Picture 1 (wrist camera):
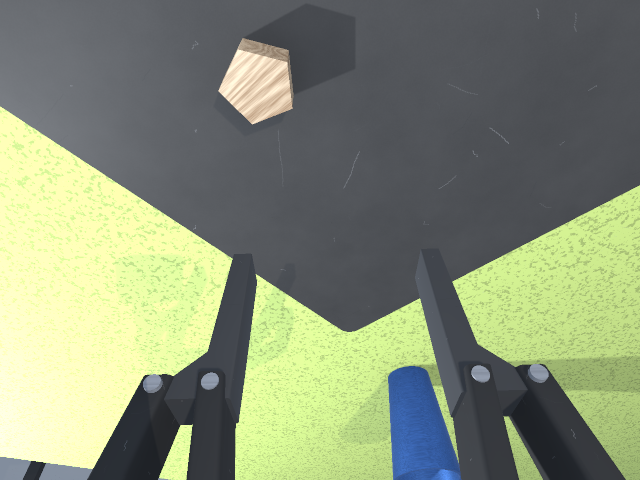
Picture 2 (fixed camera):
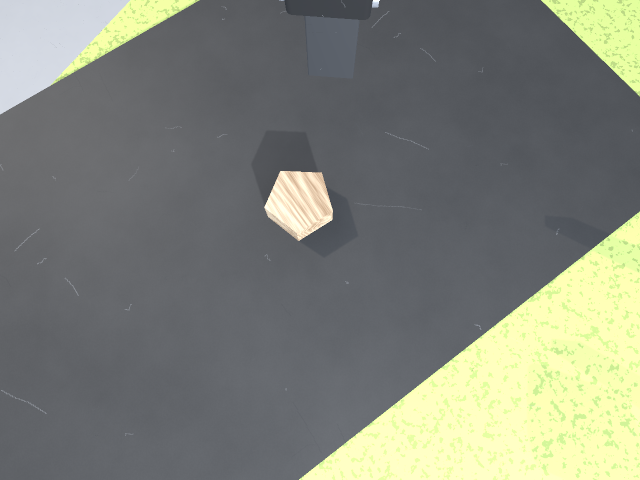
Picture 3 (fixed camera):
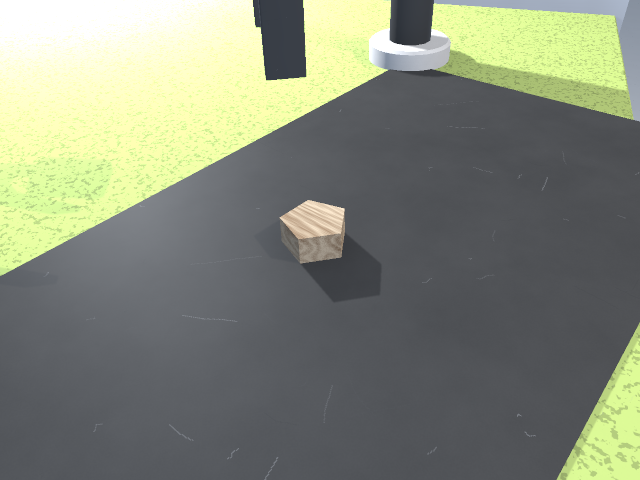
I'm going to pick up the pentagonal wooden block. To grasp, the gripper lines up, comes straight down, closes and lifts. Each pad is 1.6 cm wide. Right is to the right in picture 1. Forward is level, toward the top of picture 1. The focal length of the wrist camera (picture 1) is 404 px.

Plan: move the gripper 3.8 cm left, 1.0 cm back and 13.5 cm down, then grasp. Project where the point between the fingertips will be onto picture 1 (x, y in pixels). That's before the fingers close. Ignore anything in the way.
(266, 121)

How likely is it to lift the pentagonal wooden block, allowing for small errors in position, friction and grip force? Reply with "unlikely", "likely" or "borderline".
unlikely
